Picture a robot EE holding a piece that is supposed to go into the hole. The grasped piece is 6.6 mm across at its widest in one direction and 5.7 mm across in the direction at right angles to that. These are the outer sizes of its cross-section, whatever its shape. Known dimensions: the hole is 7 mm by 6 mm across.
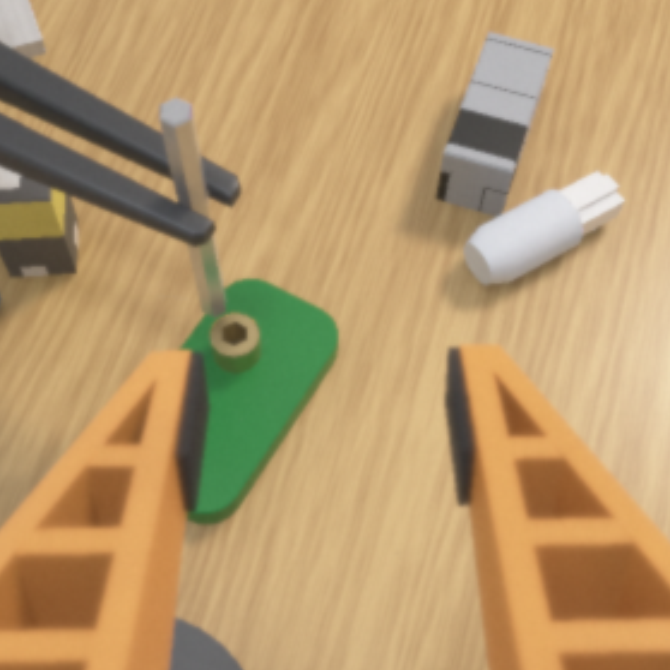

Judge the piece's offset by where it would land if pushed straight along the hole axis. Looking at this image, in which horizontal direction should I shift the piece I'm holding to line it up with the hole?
To the right.
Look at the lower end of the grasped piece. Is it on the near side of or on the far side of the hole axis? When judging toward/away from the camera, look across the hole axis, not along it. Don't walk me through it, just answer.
Far side
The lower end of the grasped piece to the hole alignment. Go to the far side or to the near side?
Near side
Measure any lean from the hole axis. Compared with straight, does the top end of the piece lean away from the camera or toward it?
toward
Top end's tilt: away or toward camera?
toward
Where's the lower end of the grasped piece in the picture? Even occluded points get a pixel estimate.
(214, 306)
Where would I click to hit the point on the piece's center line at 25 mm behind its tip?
(203, 249)
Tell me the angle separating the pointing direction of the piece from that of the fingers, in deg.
90
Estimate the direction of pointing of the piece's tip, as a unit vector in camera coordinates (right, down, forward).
[-0.01, 0.37, 0.93]
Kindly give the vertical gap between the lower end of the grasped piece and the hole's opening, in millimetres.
3.3
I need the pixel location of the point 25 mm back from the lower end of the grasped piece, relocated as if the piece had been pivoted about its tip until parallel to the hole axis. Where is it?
(204, 245)
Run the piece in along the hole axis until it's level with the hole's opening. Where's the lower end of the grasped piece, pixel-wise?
(215, 313)
